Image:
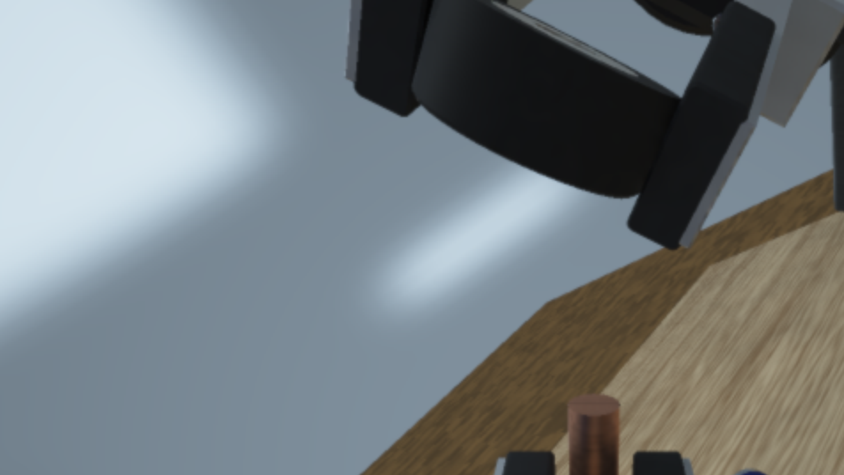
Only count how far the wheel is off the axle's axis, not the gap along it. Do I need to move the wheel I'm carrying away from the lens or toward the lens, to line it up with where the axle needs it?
I need to move it toward the lens.
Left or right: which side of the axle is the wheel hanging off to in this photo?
left
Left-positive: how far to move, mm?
-9.0 mm
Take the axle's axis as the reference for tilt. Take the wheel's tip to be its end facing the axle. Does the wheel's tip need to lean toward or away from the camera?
It needs to lean toward the camera.
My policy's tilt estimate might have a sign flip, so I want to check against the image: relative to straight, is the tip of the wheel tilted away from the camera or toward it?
The tip is tilted away from the camera.
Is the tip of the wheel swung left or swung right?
It's swung left.
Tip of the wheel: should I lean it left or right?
Right.
